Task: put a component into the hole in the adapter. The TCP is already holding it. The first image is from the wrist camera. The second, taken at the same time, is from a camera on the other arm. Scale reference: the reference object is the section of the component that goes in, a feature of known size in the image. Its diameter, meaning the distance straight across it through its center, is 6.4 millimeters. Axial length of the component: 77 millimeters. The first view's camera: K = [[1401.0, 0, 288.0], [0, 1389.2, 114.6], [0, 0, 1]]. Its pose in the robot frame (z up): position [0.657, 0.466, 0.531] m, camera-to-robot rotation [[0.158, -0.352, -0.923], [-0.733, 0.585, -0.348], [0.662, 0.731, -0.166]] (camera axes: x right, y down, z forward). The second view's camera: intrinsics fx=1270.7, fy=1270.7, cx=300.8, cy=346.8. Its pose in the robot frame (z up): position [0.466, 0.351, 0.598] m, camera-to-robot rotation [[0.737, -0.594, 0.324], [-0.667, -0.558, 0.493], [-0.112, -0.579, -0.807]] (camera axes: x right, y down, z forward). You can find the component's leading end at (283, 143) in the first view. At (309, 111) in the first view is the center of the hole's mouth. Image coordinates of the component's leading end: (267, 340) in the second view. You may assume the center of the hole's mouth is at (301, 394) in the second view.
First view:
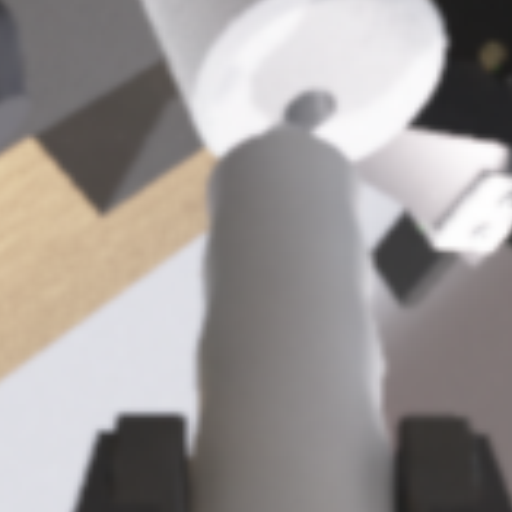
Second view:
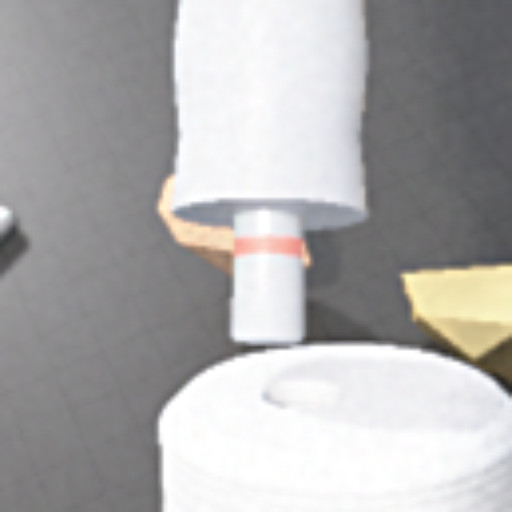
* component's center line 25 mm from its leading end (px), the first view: (285, 267)
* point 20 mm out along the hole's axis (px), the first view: (369, 226)
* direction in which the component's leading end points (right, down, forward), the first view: [-0.01, -0.50, 0.86]
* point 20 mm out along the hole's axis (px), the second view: (298, 170)
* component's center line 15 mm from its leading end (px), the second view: (269, 176)
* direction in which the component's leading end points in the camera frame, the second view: [-0.01, 1.00, -0.07]
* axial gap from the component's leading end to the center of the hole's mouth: 4 mm
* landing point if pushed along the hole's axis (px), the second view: (268, 381)
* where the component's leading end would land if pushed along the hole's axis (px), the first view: (272, 122)
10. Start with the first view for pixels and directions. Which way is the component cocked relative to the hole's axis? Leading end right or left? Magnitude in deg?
right, 12 degrees
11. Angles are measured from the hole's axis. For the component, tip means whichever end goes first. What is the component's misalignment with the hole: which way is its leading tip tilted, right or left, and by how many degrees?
Right, 12 degrees
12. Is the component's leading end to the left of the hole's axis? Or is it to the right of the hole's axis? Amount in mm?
left, 5 mm
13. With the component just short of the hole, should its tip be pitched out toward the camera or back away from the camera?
Out toward the camera
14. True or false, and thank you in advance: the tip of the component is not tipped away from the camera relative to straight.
False
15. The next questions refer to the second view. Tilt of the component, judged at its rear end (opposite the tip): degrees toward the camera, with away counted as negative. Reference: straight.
-22°
